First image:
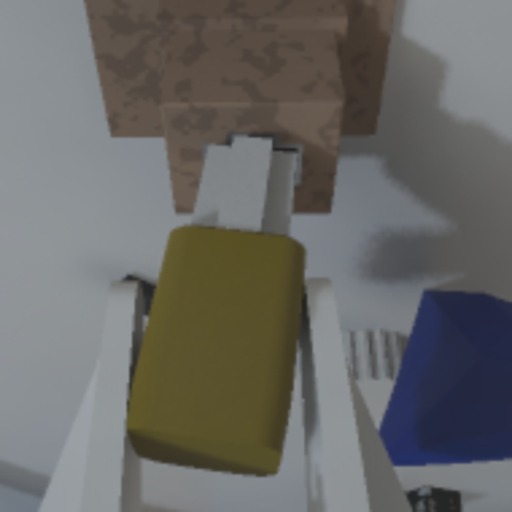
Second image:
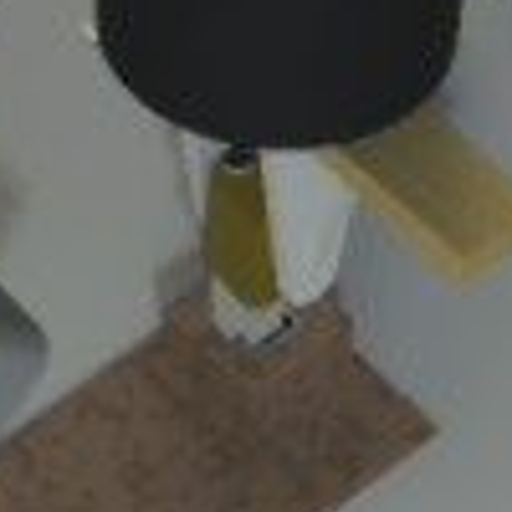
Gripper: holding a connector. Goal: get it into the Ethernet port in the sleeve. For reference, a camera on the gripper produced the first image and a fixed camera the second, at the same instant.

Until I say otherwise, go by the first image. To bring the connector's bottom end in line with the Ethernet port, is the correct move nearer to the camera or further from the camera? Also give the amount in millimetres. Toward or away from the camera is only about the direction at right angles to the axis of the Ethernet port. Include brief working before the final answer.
The first image: tip at (252, 163), Ethernet port at (252, 165)
The second image: tip at (244, 314), Ethernet port at (257, 313)
Let g be the gap along the axis, d the offset away from the first image's camera, and s the offset to the right in the first image
s ≈ 0.0 mm
In the first image it looks -0.2 mm out along the axis: 0.74 g + 0.67 d = -0.2
In the second image it looks -2.3 mm across the axis (right is positive): 0.77 d - 0.64 s = -2.3
Solving: g = 2.4 mm, d = -3.0 mm
Answer: 3.0 mm further
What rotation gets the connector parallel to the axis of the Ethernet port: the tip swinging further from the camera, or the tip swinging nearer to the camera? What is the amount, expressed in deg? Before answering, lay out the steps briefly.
If it were straight, the connector would be seen about 48° from end-on
It's seen about 49° from end-on
Its rear end leans 49 - 48 = 1° further from the camera, so its tip points nearer to the camera
Answer: 1° further
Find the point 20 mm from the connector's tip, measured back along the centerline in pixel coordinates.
(231, 293)
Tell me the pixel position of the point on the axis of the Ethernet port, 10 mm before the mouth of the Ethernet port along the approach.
(253, 222)
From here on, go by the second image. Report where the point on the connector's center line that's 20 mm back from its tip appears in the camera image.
(254, 250)
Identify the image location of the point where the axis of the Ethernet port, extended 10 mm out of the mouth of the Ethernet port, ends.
(256, 278)
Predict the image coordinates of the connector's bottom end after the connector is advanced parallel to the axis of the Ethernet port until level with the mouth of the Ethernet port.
(245, 322)
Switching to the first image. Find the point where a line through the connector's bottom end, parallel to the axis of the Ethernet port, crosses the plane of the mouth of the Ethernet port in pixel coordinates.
(252, 150)
